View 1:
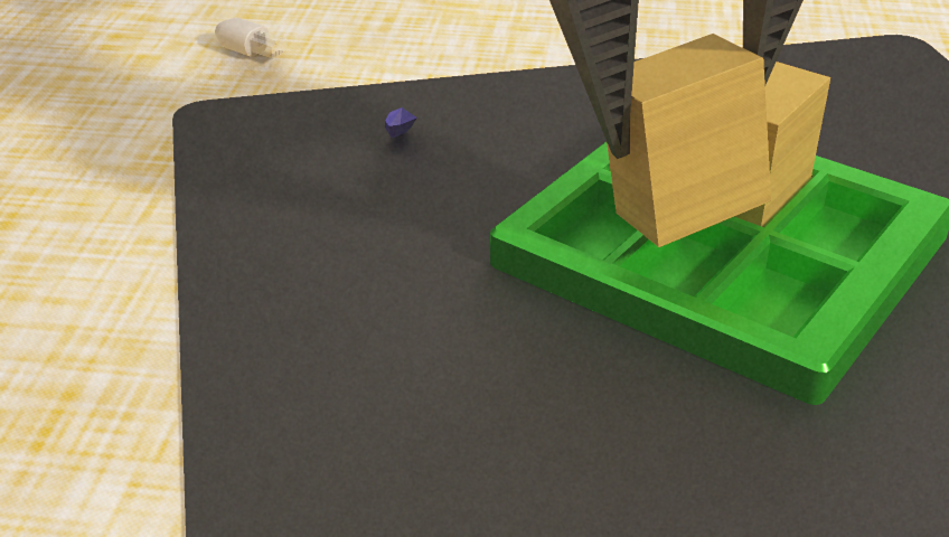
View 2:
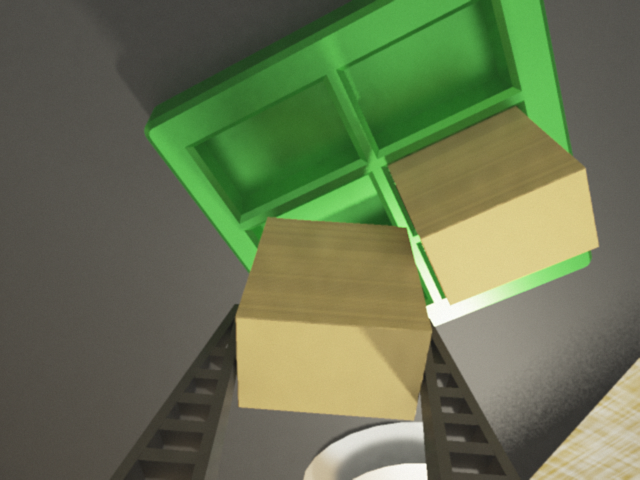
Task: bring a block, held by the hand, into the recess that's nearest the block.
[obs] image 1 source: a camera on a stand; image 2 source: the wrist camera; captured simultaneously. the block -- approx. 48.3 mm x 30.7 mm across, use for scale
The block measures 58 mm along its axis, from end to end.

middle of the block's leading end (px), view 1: (692, 207)
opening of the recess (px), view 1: (687, 247)
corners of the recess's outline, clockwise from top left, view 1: (618, 262), (682, 205), (753, 232), (693, 293)
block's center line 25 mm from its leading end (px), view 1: (687, 148)
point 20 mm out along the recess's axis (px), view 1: (693, 202)
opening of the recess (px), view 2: (326, 235)
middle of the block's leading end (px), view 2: (334, 259)
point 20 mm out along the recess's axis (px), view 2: (332, 267)
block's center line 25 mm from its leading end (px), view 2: (332, 299)
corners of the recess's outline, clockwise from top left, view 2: (251, 232), (369, 177), (398, 239), (289, 286)
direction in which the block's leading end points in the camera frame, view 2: [0.05, -0.47, 0.88]
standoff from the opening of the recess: 17 mm
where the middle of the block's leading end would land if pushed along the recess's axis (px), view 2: (329, 233)
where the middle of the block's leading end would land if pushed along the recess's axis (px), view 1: (688, 245)

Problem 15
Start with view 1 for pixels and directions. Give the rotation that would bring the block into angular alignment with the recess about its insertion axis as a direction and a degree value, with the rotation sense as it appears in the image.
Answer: anticlockwise 29 deg

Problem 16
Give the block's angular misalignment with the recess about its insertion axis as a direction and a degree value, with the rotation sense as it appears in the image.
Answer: clockwise 29 deg

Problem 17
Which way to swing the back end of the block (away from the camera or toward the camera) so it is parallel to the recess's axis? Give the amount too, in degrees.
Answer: 1 degree toward

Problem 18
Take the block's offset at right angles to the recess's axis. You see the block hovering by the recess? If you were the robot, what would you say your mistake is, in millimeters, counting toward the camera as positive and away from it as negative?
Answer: -1 mm

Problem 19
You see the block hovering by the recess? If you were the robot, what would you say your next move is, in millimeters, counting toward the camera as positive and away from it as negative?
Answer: +1 mm

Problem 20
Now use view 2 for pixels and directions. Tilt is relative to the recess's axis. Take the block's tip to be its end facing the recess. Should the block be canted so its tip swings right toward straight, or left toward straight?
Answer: Left

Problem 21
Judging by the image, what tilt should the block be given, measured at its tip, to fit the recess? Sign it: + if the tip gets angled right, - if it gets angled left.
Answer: -7°
